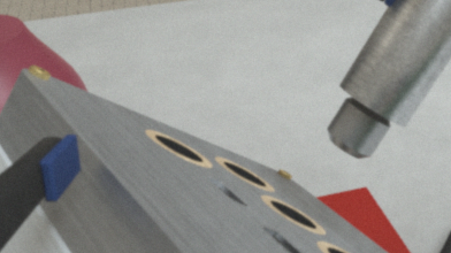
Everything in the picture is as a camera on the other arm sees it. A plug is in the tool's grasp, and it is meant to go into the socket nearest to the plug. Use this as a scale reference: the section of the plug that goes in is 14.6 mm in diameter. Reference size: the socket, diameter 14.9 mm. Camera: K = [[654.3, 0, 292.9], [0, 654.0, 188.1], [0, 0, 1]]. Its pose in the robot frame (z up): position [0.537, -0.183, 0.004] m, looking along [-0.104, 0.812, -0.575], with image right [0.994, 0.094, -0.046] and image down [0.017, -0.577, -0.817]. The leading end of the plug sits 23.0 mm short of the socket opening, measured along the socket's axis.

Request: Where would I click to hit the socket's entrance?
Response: (293, 214)
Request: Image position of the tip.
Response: (345, 148)
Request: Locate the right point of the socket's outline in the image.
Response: (316, 228)
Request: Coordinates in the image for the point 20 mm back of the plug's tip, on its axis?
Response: (384, 86)
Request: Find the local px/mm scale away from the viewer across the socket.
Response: 0.6
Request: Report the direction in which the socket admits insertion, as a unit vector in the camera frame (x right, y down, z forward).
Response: [-0.50, 0.85, 0.14]
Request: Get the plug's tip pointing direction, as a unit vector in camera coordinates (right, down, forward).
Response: [-0.51, 0.82, 0.26]
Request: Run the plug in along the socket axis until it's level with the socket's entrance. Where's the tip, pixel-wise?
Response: (303, 218)
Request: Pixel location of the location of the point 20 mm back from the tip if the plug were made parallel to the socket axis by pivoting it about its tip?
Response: (382, 85)
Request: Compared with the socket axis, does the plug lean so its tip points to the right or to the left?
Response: left
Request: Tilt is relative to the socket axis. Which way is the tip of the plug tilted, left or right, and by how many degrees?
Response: Left, 2 degrees
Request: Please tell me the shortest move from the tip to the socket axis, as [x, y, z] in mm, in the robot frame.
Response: [-2.6, -1.7, 2.7]
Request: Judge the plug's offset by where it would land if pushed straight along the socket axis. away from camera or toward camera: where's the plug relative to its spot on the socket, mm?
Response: away from camera, 2.8 mm
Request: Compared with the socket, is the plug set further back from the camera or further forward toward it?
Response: Further back
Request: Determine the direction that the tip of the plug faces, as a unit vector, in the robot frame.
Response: [-0.52, -0.31, -0.79]
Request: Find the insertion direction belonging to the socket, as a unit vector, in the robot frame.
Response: [-0.50, -0.42, -0.76]
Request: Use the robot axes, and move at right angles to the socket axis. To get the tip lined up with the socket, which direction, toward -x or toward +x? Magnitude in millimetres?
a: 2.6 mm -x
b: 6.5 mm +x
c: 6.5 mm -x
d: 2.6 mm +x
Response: a
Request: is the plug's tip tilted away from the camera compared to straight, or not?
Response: yes
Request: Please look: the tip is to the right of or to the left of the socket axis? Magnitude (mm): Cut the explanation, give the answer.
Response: 3.0 mm right
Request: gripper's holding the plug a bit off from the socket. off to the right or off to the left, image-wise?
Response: to the right
